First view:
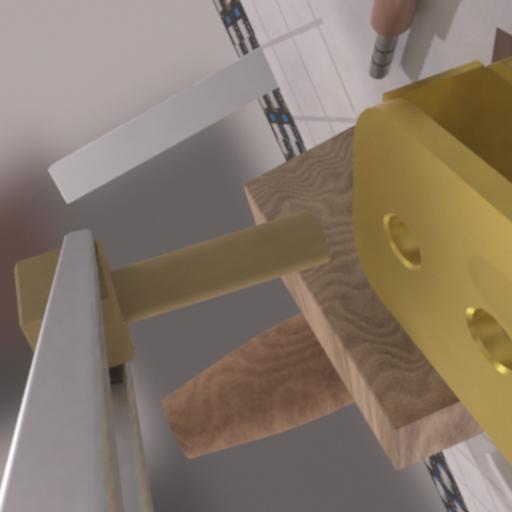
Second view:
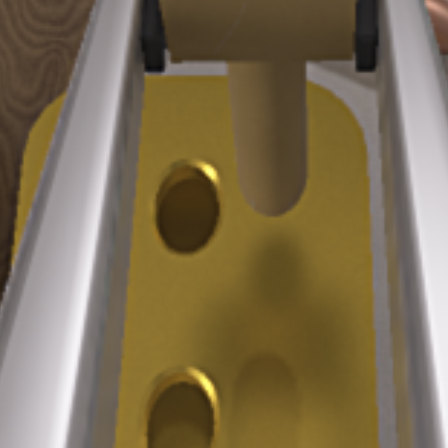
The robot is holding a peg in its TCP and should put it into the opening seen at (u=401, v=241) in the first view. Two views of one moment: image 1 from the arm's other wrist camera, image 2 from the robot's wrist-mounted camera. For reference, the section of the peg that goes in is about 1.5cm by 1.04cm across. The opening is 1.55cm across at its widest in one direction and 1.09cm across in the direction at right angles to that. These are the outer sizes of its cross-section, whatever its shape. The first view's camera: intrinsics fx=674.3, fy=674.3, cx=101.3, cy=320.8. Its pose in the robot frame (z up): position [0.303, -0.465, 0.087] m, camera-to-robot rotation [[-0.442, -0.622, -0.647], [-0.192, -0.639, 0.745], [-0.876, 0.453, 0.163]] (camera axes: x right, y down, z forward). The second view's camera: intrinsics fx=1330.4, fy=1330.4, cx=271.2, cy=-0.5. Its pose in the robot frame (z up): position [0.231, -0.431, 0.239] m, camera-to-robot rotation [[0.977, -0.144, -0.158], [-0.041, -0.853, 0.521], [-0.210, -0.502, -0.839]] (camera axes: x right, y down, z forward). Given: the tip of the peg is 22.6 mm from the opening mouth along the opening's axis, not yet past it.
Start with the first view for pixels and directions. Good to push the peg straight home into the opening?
No. Swing the peg's tail end 2° down in the image and 3° toward the camera, pivoting on its tip. Shift the peg 7.8 mm down in the image and 12.8 mm away from the camera. Then slide it straight in.
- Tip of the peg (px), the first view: (316, 235)
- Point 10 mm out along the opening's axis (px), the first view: (361, 255)
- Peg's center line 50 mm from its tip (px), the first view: (103, 302)
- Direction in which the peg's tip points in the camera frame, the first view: [0.95, -0.29, -0.08]
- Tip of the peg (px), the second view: (272, 170)
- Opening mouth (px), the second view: (186, 206)
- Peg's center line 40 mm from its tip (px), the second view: (264, 21)
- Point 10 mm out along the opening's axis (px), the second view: (182, 182)
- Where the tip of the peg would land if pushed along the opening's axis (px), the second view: (275, 226)
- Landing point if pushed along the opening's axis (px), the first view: (413, 201)
